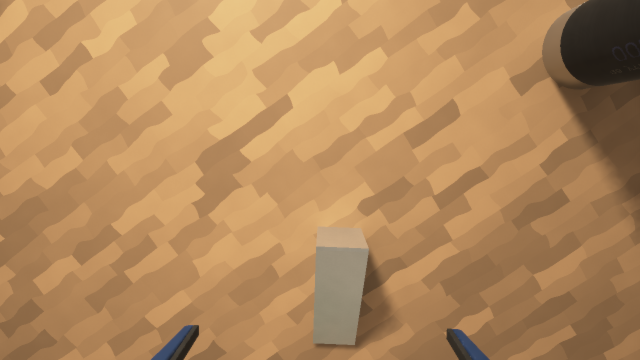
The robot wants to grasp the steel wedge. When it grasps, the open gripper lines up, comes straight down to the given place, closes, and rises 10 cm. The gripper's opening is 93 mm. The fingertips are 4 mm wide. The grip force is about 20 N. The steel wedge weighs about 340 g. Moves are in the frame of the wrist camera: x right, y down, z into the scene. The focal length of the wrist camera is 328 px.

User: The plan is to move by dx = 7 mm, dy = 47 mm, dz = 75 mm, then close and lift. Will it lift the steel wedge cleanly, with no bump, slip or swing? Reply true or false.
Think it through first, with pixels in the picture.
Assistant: Open fingertips: [255, 350] and [409, 353]
Their height above the table: 19 mm
Way in: clear.
Between the pads: nothing. They close 12 mm short of it.
Answer: false
